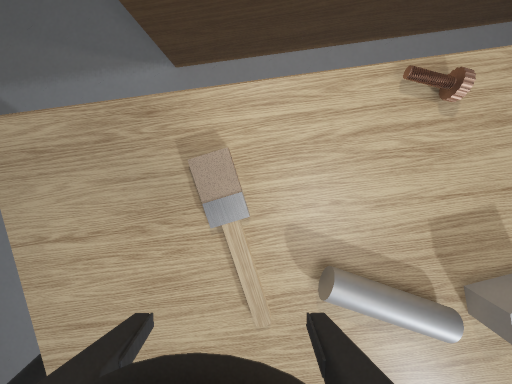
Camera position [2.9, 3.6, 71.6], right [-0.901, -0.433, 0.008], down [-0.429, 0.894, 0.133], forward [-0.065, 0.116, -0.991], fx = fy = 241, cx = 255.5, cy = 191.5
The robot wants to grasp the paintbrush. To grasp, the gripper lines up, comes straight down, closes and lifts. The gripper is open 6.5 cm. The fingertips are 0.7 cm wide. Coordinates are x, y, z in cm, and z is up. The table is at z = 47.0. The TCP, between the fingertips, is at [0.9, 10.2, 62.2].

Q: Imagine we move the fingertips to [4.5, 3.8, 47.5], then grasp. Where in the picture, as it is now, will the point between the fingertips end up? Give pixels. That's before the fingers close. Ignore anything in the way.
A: [238, 153]

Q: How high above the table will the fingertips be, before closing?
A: 0.5 cm

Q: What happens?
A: A finger hits the paintbrush on the way in.

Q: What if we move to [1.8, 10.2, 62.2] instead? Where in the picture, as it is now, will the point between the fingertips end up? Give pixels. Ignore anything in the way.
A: [211, 311]

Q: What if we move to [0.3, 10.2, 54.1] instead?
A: [247, 252]

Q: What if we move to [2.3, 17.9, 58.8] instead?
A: [161, 381]

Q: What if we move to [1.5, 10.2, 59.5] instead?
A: [225, 282]

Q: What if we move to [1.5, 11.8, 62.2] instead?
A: [201, 345]
